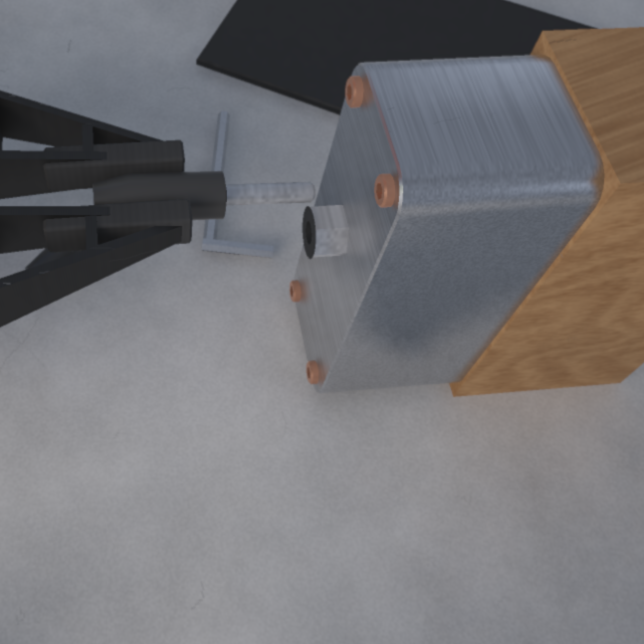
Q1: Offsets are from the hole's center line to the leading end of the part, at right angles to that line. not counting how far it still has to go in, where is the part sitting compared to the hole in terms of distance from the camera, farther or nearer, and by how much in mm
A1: nearer, 6 mm
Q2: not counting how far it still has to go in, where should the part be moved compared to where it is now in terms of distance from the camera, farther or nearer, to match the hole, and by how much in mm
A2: farther, 6 mm
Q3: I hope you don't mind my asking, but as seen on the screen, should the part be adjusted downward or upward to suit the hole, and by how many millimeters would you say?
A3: Downward, 8 mm
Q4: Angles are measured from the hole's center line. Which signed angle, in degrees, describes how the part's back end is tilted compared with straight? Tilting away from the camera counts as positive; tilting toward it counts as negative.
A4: -2°
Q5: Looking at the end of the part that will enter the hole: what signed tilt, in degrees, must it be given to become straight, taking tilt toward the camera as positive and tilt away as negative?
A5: 2°
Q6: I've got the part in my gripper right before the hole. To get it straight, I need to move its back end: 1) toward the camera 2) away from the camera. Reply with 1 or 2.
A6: 2
